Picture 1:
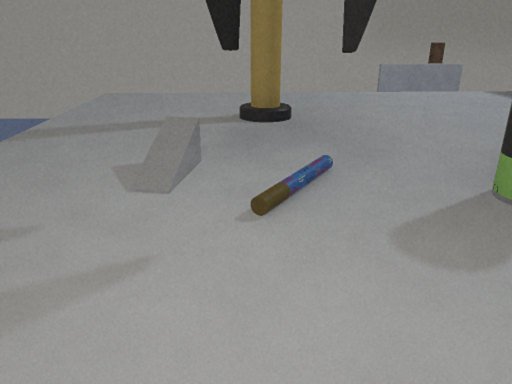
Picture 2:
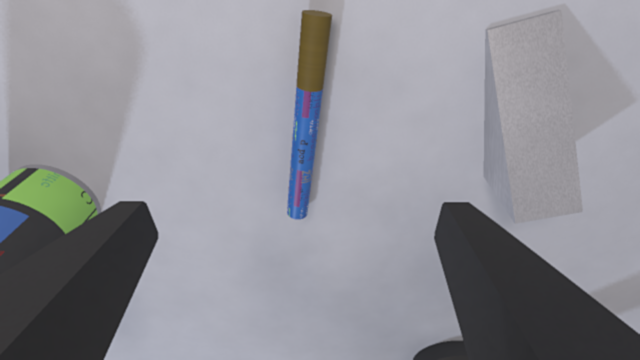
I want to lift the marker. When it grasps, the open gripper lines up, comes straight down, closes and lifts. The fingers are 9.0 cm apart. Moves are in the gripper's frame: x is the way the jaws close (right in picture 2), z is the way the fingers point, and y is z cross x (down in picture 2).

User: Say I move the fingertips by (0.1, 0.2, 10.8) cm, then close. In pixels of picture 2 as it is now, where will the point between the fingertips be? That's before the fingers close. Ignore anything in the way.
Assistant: (310, 96)

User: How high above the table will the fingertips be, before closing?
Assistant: 1.6 cm

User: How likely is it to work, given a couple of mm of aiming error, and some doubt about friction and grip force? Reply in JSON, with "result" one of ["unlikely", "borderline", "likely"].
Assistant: {"result": "unlikely"}
